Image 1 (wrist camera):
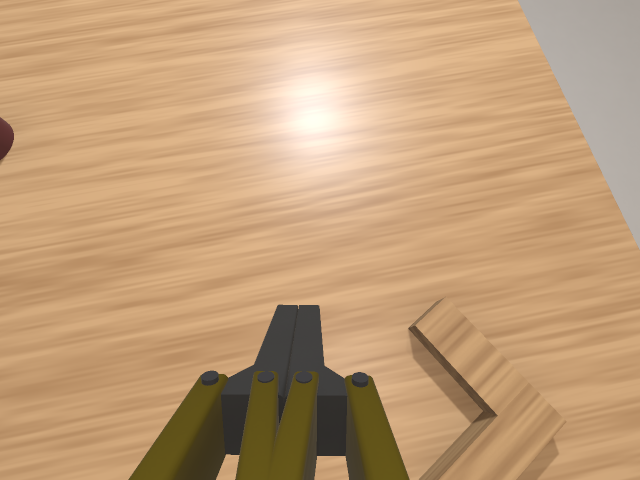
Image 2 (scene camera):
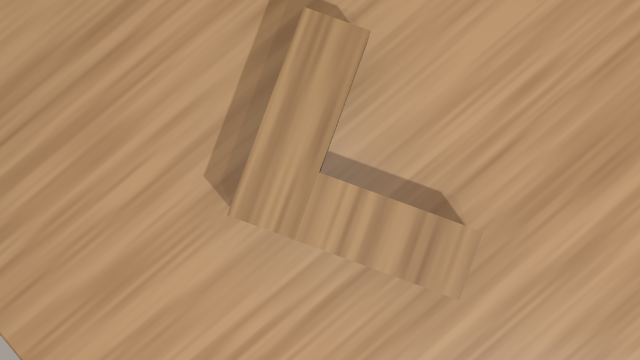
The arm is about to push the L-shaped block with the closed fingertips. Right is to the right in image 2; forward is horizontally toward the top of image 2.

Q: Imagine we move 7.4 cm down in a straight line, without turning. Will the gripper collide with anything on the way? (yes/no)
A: no
